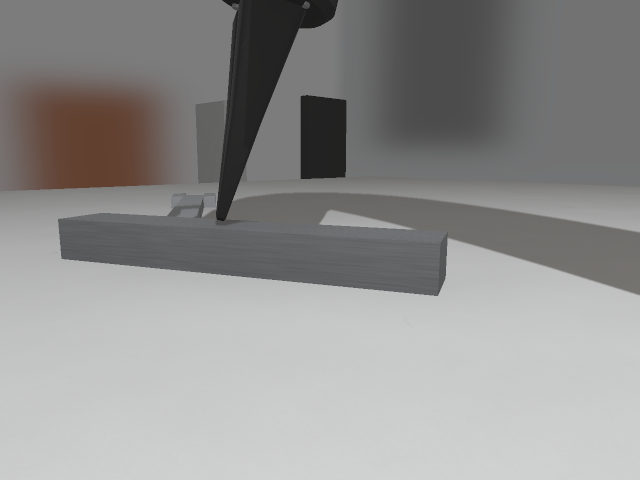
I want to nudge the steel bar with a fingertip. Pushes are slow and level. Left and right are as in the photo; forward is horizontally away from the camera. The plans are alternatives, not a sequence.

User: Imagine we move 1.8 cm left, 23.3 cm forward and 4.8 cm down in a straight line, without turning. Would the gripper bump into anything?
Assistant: Yes.

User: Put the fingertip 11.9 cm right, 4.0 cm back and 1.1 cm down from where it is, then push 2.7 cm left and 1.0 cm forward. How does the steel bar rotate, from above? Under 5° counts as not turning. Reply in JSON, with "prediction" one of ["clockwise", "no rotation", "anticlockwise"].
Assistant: {"prediction": "no rotation"}

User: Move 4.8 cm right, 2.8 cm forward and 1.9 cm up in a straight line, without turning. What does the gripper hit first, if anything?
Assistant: Nothing
